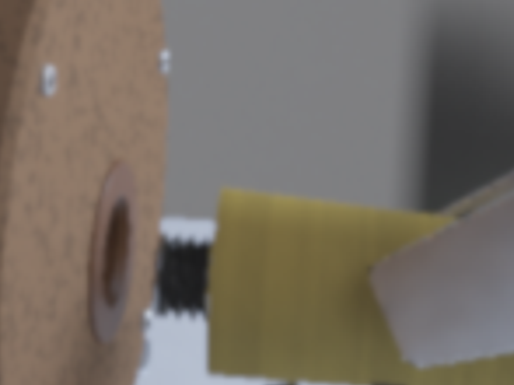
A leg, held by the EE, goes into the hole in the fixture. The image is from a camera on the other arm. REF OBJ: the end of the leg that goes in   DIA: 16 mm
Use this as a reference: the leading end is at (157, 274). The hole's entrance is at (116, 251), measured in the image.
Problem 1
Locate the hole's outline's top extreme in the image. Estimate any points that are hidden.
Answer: (121, 204)

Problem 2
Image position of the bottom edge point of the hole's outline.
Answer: (111, 299)

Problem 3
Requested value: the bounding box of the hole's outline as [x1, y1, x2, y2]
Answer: [104, 204, 128, 299]

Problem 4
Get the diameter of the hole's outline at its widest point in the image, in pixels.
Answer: 96 px

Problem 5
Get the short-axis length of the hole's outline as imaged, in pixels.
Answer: 21 px

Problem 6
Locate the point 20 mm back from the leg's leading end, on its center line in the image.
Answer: (268, 286)

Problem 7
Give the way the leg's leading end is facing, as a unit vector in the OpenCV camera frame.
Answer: [-0.97, -0.06, 0.22]

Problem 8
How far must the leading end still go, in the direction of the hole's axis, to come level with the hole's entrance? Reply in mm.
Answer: 6.5 mm

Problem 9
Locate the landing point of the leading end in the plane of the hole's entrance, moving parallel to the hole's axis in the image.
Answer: (123, 269)

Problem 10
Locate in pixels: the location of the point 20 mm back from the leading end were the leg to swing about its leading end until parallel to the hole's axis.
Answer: (267, 288)

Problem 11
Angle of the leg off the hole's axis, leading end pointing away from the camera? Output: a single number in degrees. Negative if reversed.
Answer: -5

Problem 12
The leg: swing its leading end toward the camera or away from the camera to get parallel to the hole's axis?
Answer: away

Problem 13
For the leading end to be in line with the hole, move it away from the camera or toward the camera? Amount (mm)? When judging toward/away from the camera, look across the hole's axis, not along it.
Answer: Unclear from this view: somewhere between 10.0 mm toward and 3.0 mm away. A closer look or another angle would help.

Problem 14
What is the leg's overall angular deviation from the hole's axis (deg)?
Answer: 6 deg

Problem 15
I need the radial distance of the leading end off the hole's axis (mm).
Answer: 7.3 mm
